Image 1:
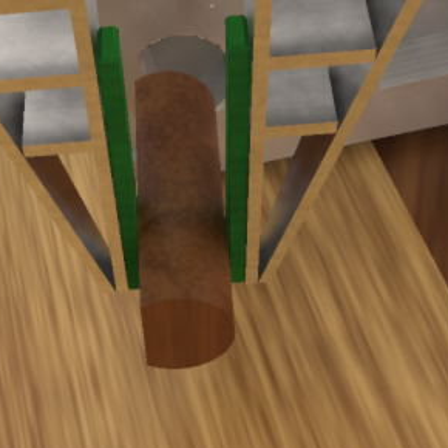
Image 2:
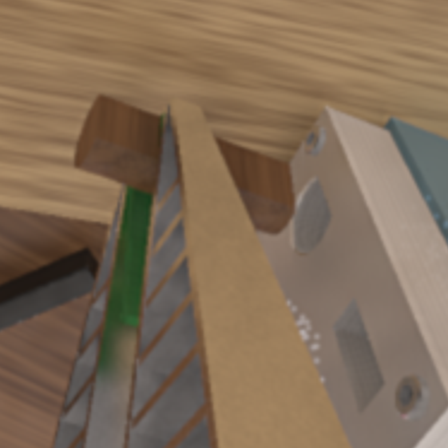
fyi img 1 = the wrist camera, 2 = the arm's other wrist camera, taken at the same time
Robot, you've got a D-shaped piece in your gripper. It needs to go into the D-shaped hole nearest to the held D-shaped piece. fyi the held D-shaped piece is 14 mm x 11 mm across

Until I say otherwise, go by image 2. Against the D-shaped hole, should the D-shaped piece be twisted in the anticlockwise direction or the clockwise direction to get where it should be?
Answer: anticlockwise

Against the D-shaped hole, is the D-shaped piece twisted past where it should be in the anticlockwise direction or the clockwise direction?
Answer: clockwise

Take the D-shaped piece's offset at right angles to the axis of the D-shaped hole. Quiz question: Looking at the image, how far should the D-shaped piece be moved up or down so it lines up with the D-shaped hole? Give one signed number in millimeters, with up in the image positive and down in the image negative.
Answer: -0.9 mm

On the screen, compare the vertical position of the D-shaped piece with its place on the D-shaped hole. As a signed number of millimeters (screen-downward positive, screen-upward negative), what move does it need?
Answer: +0.9 mm

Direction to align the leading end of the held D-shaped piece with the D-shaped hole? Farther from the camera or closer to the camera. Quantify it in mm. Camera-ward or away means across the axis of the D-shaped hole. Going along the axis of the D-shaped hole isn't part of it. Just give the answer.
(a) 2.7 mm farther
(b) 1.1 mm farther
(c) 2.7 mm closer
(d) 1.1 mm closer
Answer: a

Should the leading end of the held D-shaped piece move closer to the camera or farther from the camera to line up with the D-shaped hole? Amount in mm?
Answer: 2.7 mm farther
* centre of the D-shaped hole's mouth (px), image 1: [181, 81]
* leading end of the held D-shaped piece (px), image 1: [166, 112]
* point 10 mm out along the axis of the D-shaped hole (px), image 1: [184, 128]
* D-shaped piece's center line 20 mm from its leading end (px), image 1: [171, 216]
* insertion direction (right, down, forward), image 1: [-0.01, -0.85, 0.53]
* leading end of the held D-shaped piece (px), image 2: [282, 199]
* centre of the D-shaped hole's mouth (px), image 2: [311, 214]
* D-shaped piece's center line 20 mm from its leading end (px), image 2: [187, 165]
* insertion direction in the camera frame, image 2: [0.90, 0.35, 0.27]
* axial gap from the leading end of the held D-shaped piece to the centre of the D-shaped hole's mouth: 8.1 mm
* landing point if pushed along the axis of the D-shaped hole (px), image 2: [318, 212]
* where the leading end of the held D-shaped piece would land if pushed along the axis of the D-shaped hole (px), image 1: [164, 75]
